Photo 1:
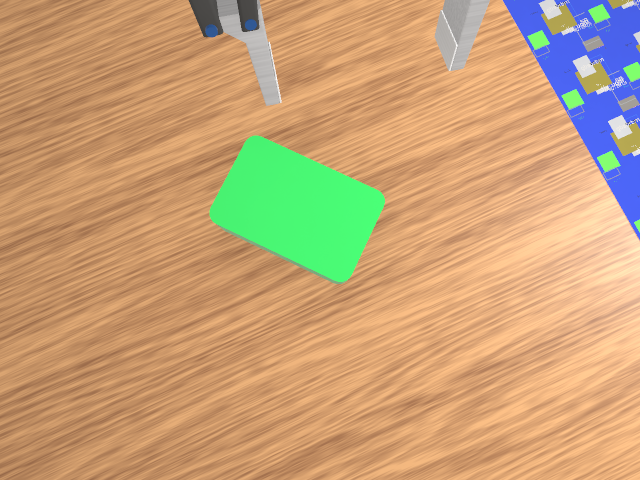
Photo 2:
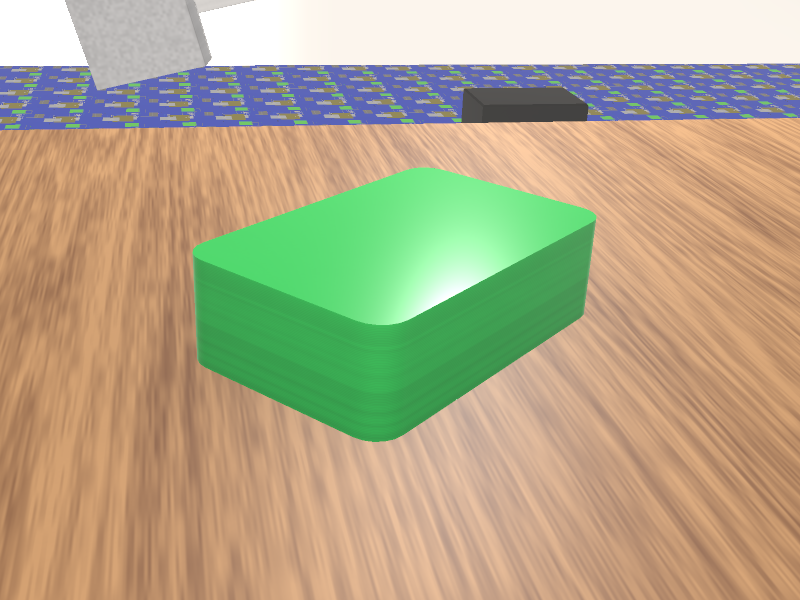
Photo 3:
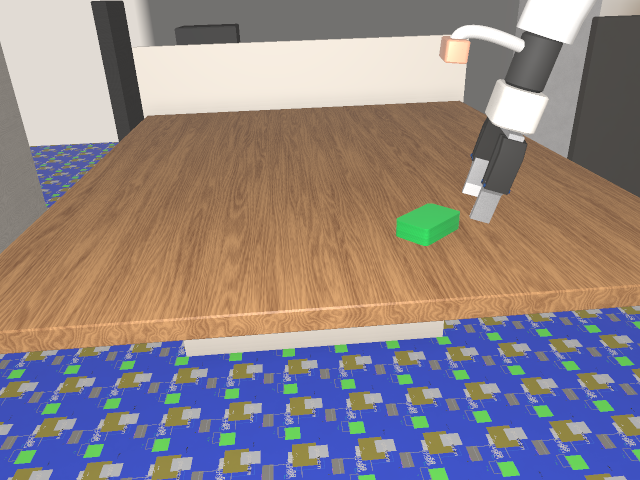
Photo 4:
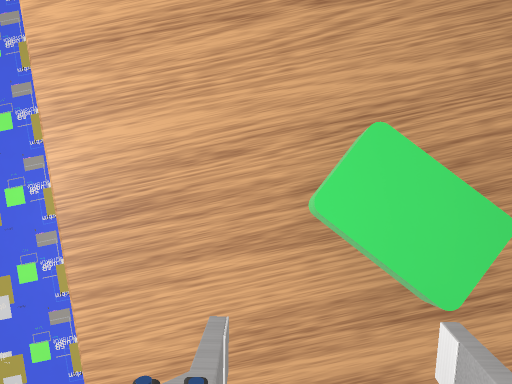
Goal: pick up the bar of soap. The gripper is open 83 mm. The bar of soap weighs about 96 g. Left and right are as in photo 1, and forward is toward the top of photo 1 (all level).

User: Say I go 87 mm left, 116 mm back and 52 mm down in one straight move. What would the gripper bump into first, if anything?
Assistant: The bar of soap
